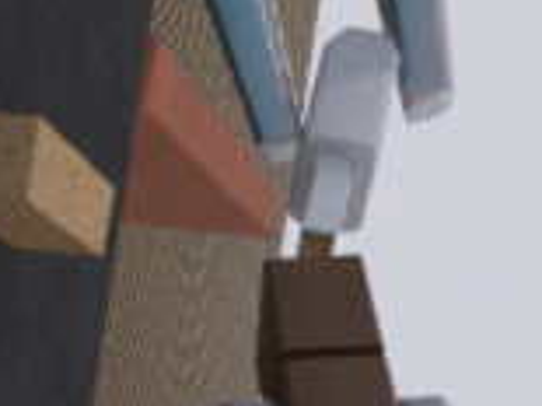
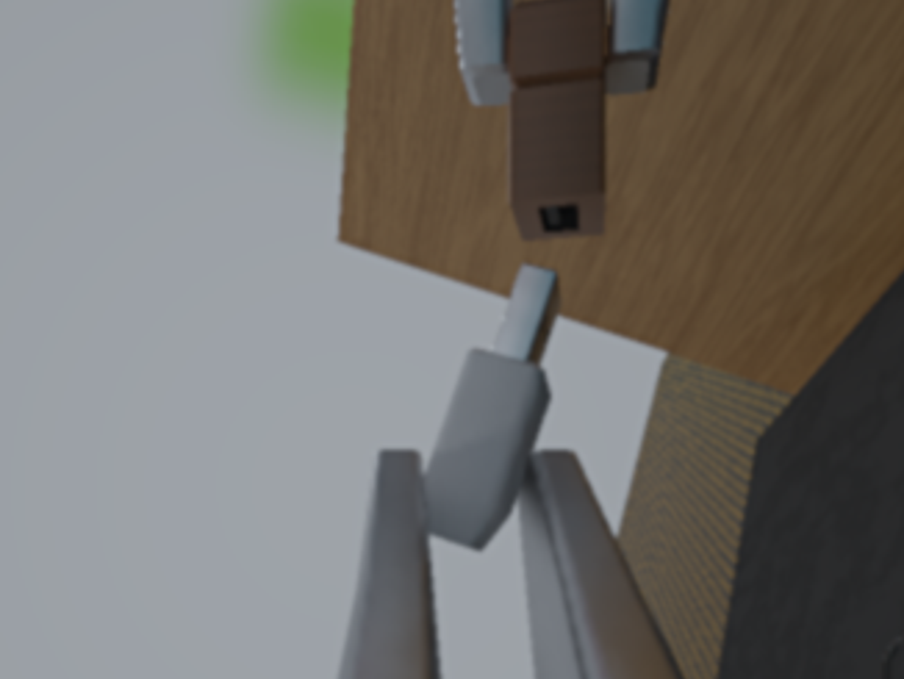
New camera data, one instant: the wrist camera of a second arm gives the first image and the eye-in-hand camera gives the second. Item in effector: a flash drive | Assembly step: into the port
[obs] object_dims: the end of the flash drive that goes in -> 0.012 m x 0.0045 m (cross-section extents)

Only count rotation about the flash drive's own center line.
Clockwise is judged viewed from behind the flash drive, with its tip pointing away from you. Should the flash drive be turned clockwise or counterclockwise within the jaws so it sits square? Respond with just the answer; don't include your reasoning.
clockwise
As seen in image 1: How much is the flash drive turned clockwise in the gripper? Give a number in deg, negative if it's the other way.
18.5
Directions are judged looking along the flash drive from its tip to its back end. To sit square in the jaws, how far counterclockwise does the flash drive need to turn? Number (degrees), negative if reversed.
18.5
